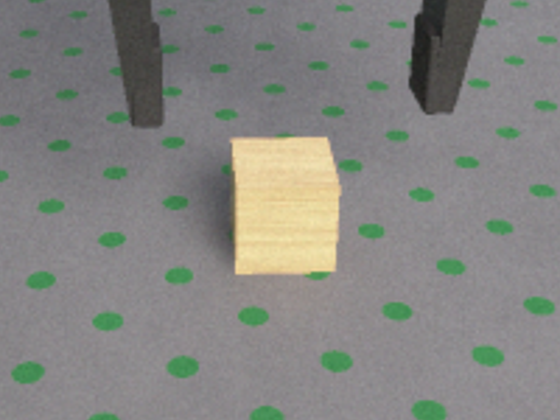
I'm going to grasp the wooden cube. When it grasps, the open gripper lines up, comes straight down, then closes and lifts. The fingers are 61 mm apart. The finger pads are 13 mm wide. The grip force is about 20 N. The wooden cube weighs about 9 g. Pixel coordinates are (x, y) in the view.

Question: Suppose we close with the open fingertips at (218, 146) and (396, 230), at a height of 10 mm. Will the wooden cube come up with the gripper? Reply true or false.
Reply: false
